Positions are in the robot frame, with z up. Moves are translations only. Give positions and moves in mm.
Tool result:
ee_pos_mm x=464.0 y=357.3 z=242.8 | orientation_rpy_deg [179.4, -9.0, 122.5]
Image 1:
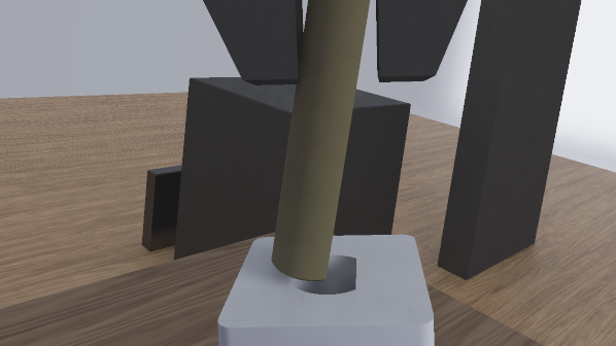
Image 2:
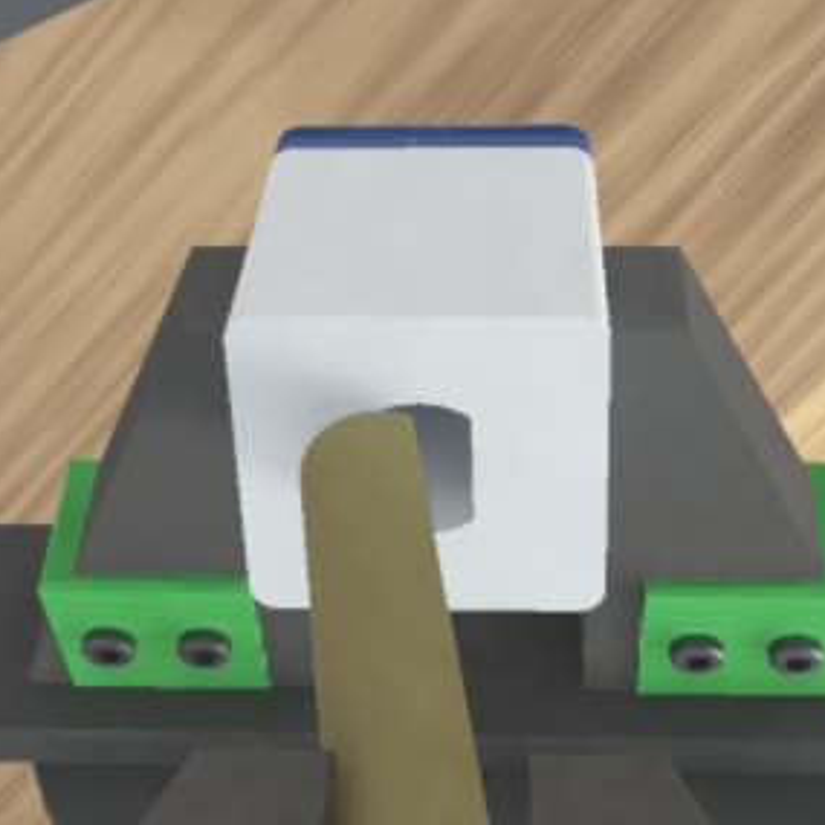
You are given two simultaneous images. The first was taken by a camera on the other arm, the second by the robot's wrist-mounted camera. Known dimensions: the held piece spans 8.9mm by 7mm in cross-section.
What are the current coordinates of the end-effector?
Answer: x=464.0 y=357.3 z=242.8
